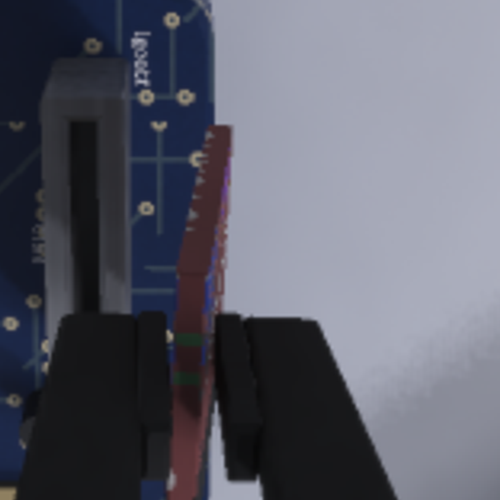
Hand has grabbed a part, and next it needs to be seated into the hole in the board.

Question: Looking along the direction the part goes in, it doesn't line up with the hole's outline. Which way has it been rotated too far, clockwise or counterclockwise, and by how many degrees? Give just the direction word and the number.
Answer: clockwise 2.3

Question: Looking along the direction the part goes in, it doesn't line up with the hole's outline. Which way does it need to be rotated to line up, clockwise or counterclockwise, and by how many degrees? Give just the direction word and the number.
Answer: counterclockwise 2.3

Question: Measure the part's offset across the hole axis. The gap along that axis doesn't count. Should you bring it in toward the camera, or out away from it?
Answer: Out away from it

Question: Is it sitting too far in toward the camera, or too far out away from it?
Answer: Too far in toward the camera

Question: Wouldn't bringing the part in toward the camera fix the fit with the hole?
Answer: No

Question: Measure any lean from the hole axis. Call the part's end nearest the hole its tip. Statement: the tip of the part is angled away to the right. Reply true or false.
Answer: true

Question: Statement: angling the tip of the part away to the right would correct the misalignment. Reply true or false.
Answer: false

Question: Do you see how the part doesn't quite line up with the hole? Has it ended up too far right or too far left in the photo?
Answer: It's ended up too far right.
